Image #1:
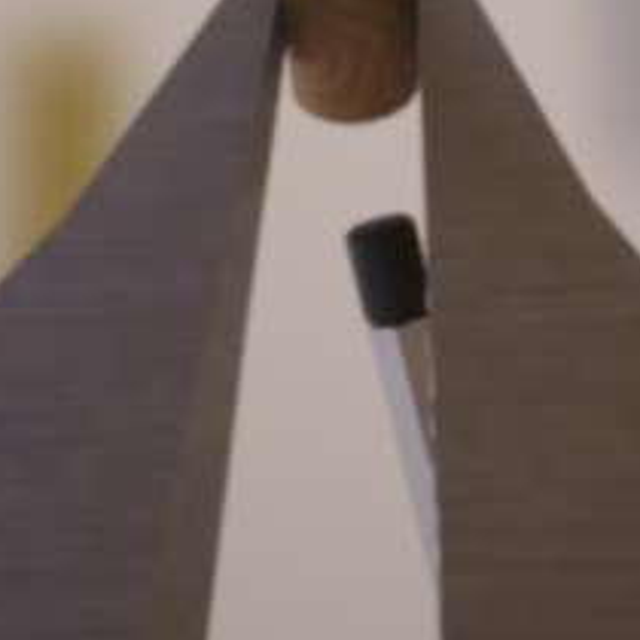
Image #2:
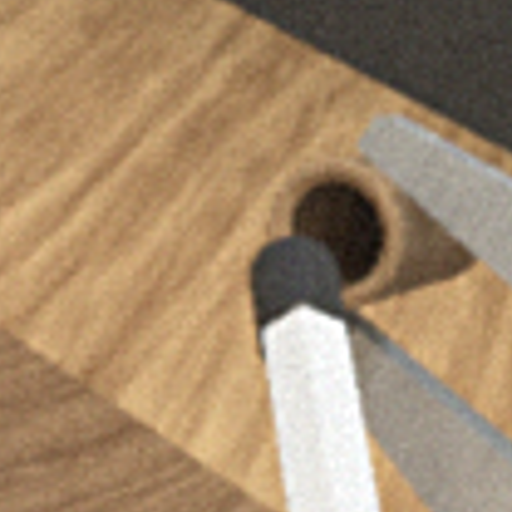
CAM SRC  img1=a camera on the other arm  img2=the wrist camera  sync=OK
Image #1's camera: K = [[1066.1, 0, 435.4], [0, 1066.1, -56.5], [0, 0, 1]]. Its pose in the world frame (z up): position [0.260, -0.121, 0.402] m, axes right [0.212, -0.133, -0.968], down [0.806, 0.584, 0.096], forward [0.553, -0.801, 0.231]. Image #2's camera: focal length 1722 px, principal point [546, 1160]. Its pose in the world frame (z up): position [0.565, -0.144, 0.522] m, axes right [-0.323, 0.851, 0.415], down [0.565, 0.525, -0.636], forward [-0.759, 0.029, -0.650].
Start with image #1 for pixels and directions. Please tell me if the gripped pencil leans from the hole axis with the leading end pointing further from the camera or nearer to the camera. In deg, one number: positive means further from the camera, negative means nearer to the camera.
34

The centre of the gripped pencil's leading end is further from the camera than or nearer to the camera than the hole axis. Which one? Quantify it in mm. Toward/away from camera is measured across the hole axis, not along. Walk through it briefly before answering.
Image #1: leading end at [377, 222], hole at [355, 86]
Image #2: leading end at [293, 273], hole at [334, 236]
Let g be the gap along the axis, d the offset away from image #1's camera, and s the offset to the right in image #1
s ≈ 1.9 mm
In image #1 it looks 18.9 mm out along the axis: 0.8 g - 0.6 d = 18.9
In image #2 it looks 5.3 mm out along the axis: 0.25 g + 0.63 d + 0.73 s = 5.3
Solving: g = 21.8 mm, d = -2.4 mm
Answer: nearer, 2.4 mm

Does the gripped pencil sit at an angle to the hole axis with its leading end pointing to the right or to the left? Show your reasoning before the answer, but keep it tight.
Leading end at [377, 222]
20 mm back along its center line: [414, 365]
If it were straight, that would be at [383, 322]
The difference has a component of 26.7 px to the right
At about 7.02 px/mm, that's 26.7 / 7.02 = 3.8 mm
Its rear end leans asin(3.8 / 20) = 11° that way, so its leading end points to the left
Answer: left

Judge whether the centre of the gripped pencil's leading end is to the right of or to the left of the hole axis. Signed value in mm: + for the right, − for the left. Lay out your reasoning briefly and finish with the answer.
Leading end at [377, 222], hole at [355, 86]
Gap along the axis ≈ 21.8 mm
Pushed straight in, it lands at [370, 96]
Its miss has a component of 14.5 px to the right
Scale that way ≈ 7.73 px/mm
Offset = 14.5 / 7.73 = 1.9 mm
Answer: 1.9

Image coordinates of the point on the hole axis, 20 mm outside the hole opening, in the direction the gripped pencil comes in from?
[363, 201]

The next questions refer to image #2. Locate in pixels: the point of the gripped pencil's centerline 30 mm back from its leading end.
[322, 451]

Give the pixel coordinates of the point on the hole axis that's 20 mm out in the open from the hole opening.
[290, 242]

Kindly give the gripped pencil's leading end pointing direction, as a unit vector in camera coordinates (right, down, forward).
[-0.17, -0.86, 0.47]

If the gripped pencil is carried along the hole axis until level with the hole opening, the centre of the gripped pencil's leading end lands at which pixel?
[340, 263]

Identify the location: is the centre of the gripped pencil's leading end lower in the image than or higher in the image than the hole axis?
lower

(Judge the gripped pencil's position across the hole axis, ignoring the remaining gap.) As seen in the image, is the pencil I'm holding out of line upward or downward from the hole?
downward

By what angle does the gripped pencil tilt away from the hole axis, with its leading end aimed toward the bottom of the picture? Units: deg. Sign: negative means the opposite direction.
-31
